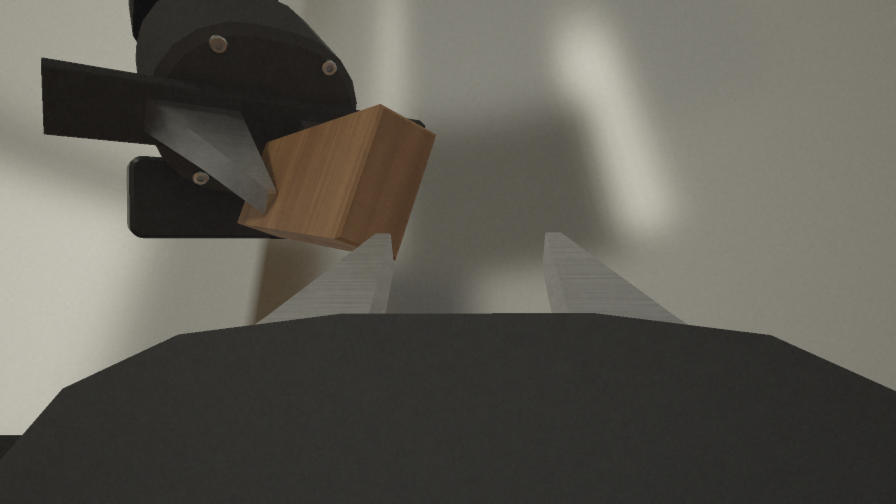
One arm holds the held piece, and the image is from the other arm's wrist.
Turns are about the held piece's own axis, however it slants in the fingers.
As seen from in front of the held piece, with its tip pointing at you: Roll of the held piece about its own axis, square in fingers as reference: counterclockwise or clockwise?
Clockwise
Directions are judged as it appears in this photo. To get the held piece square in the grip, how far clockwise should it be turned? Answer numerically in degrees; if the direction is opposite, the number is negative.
-18.3
